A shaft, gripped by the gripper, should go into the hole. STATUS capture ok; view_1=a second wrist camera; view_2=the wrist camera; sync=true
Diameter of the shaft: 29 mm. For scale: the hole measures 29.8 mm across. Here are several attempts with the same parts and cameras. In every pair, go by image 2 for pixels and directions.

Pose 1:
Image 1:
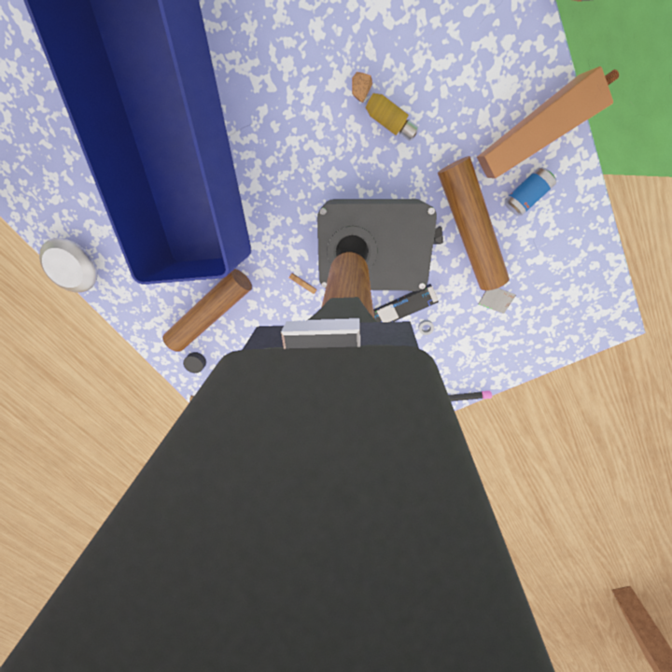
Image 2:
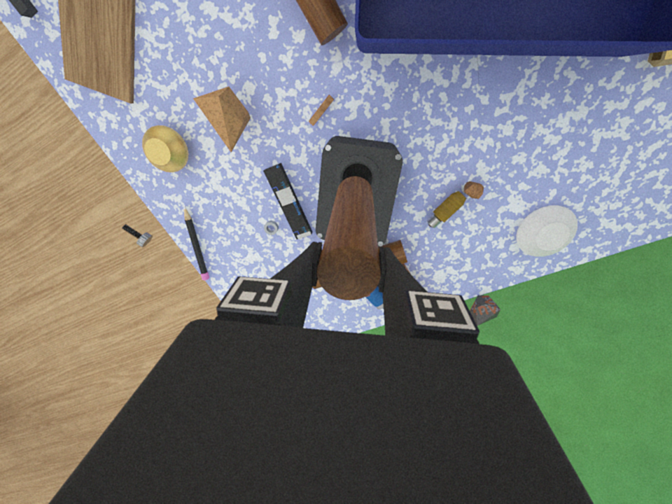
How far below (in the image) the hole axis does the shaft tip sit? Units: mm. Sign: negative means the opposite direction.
-2
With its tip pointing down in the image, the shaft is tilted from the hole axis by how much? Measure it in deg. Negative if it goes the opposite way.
0.0
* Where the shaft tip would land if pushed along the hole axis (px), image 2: [356, 177]

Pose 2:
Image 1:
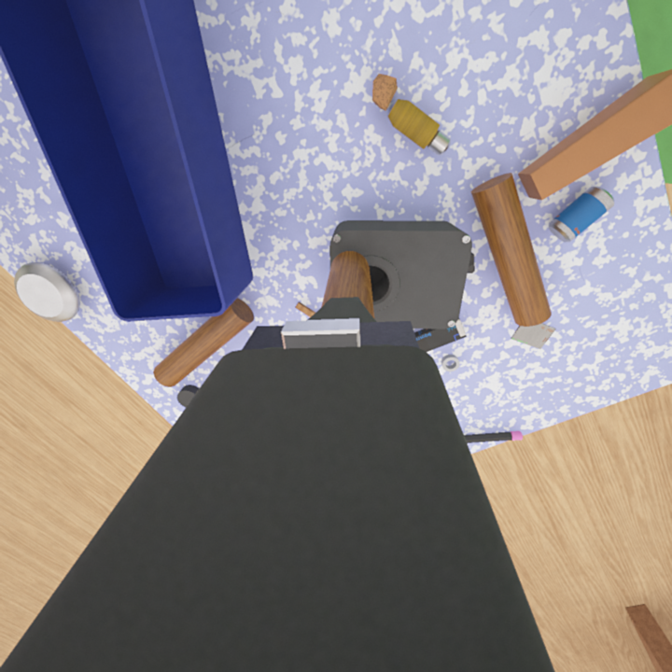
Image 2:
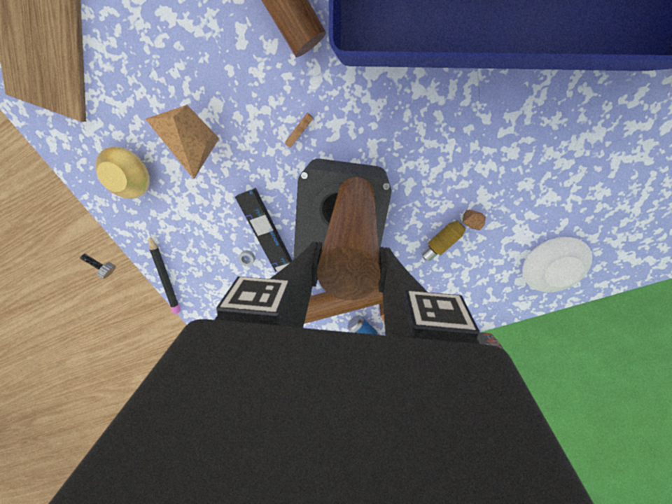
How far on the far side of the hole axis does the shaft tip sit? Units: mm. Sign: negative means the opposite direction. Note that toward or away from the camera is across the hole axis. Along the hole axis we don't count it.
-16
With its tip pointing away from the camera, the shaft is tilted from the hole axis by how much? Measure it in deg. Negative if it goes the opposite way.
-0.4
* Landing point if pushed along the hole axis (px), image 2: [356, 194]

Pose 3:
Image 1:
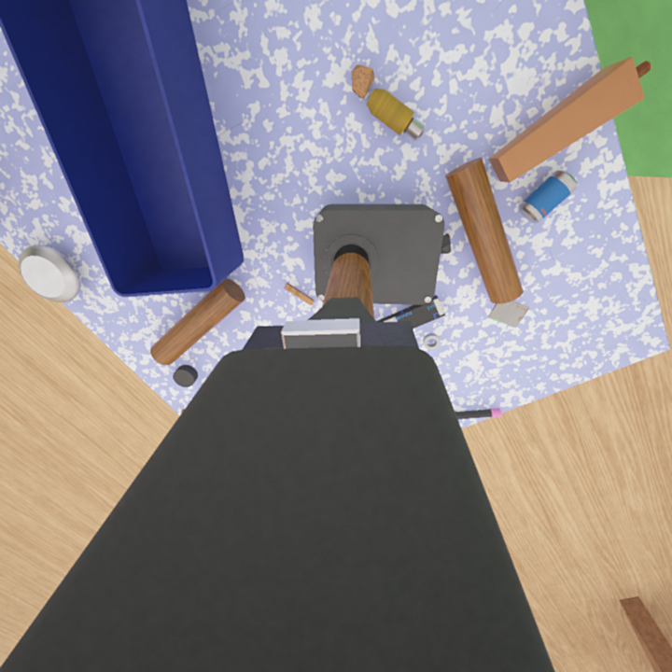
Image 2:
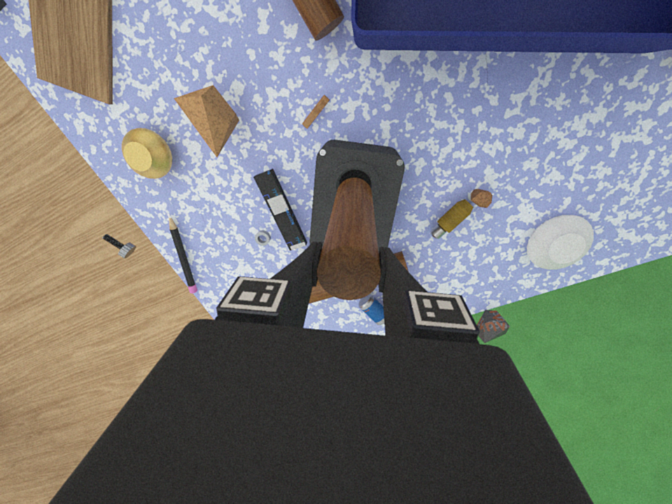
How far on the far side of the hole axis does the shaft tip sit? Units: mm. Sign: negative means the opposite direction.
0
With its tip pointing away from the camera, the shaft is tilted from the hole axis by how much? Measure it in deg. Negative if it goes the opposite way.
-0.1
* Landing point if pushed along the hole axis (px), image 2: [354, 187]
